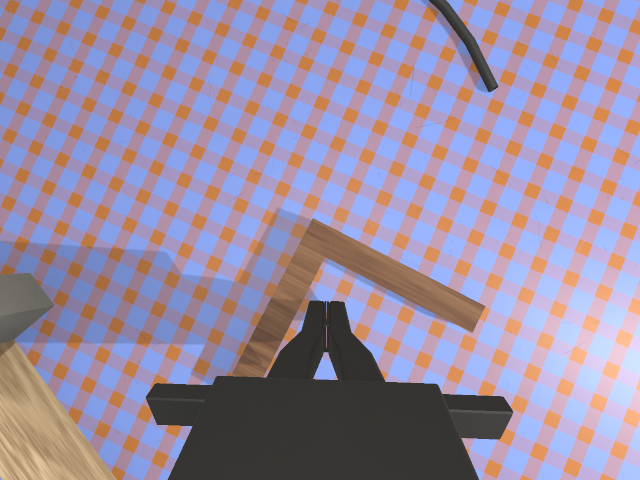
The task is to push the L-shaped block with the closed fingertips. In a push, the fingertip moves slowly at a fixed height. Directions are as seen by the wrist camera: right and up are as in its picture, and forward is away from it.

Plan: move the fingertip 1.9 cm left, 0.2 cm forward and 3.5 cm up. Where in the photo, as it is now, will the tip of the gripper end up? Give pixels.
(292, 249)

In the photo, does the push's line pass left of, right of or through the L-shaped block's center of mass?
Left of it

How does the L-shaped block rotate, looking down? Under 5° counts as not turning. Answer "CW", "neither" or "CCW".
CW
